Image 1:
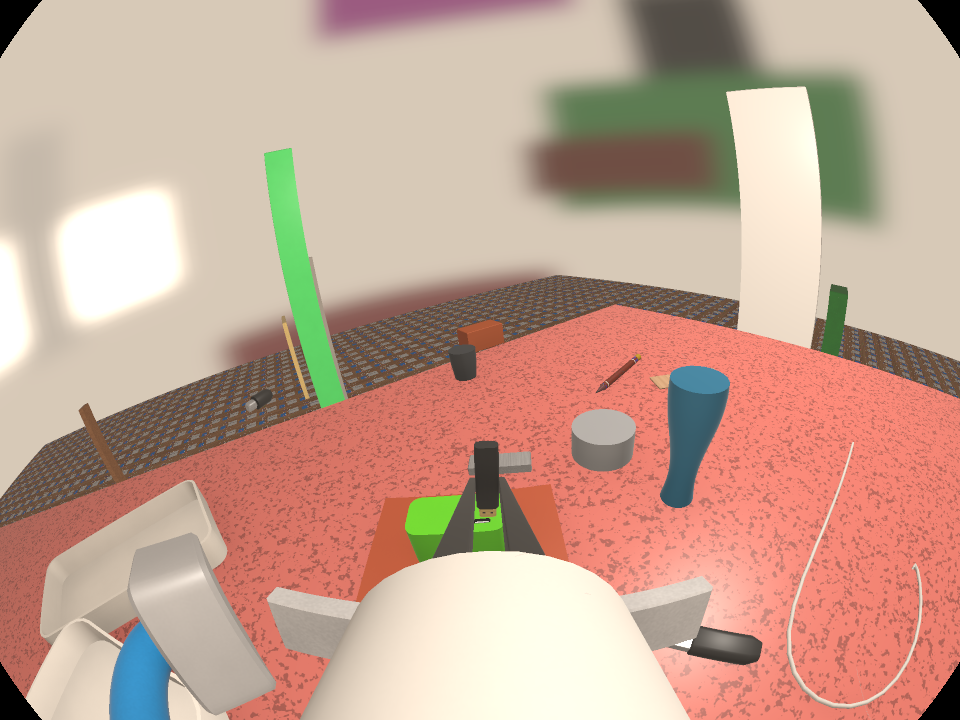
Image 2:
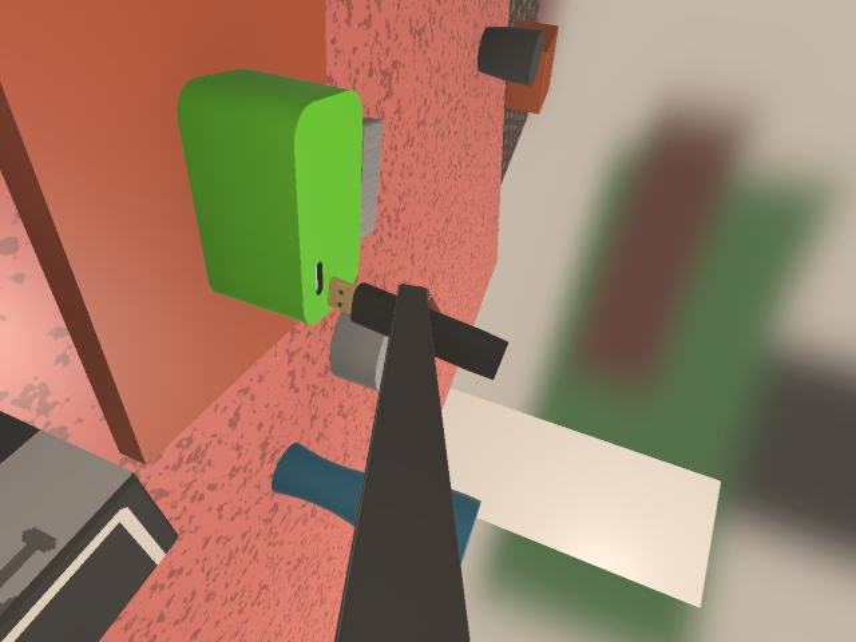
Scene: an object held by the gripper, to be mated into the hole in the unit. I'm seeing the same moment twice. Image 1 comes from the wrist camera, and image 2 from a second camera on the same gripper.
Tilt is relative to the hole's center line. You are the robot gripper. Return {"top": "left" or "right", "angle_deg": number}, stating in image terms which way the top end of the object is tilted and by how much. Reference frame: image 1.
{"top": "right", "angle_deg": 6}

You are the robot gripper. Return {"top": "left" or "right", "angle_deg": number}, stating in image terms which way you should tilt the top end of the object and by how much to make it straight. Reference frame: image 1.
{"top": "left", "angle_deg": 6}

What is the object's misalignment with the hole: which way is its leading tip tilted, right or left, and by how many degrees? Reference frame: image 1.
Left, 6 degrees

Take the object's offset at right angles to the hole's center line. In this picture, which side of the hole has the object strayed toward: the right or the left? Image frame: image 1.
It has strayed toward the right.

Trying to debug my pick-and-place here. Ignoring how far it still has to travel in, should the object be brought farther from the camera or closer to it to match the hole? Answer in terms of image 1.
Closer

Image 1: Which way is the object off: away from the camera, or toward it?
away

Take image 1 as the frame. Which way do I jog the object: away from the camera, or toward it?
toward
